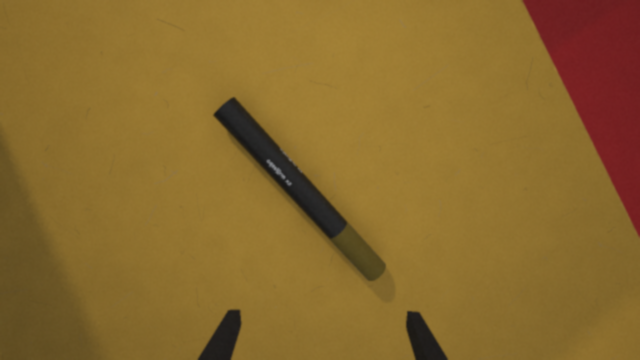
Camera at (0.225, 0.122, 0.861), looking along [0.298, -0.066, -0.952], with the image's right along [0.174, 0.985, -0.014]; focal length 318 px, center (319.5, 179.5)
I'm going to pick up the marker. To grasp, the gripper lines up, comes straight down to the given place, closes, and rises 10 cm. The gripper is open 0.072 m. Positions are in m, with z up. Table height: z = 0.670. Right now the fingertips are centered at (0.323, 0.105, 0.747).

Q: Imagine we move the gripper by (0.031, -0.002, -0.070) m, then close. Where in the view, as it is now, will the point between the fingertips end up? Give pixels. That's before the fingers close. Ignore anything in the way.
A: (328, 280)

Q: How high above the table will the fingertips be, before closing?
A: 0.006 m

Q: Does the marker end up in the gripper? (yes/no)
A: no

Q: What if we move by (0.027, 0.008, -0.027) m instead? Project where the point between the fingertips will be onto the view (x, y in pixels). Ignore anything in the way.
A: (345, 320)

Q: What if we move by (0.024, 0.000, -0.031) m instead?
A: (330, 311)
